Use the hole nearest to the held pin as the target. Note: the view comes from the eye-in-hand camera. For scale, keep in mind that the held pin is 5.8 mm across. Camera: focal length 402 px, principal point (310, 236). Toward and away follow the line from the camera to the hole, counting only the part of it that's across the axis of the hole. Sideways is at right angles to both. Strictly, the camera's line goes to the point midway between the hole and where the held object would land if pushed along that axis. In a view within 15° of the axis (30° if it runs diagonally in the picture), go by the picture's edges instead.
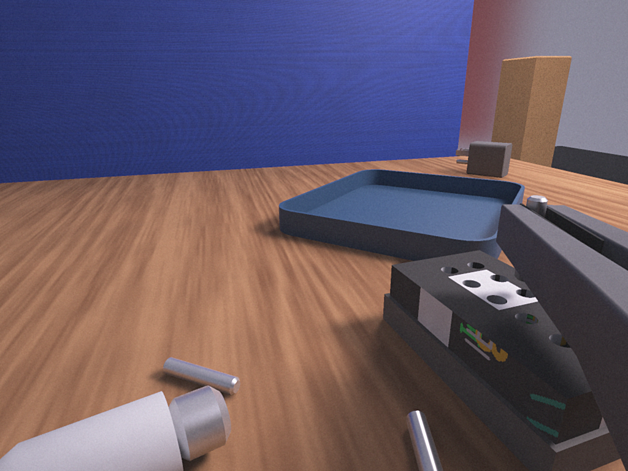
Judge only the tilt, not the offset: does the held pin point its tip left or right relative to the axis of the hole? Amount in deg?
0 deg
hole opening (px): (525, 293)
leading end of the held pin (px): (523, 279)
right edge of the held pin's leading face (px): (530, 280)
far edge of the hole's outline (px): (526, 289)
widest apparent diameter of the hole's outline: 21 px
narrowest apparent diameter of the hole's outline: 8 px
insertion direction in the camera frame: [0.02, 0.94, 0.35]
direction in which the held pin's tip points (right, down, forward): [0.02, 0.94, 0.34]
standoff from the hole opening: 5.4 mm
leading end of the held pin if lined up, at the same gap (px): (528, 279)
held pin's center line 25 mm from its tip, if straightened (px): (536, 208)
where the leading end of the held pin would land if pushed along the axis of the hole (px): (520, 293)
